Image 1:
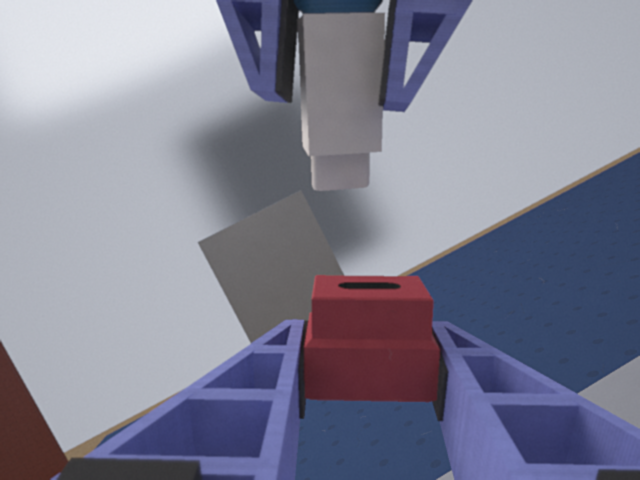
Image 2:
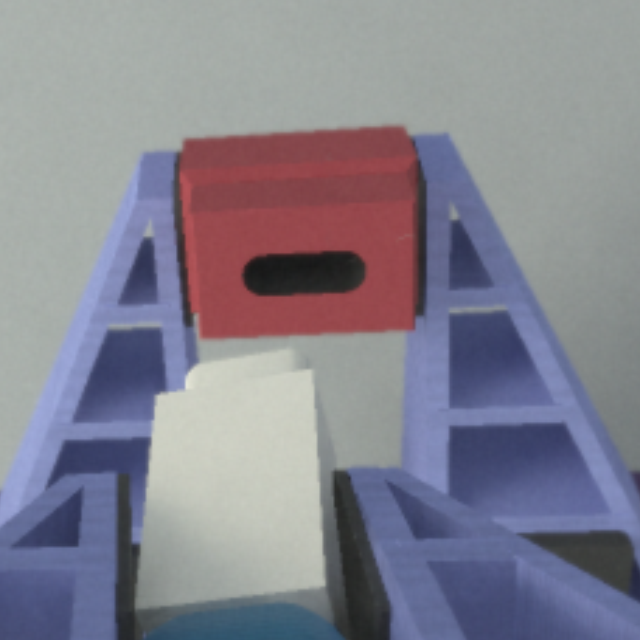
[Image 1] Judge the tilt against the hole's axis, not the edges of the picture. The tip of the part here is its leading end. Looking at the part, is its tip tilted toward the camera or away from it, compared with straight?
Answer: away
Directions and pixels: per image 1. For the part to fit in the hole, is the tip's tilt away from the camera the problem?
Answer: Yes
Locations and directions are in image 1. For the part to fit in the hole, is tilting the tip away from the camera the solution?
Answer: No
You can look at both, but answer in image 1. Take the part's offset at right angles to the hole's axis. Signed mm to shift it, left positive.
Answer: -6.6 mm
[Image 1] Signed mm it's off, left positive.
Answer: 6.6 mm
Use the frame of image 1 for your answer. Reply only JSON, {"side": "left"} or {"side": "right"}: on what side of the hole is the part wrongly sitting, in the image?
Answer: {"side": "left"}
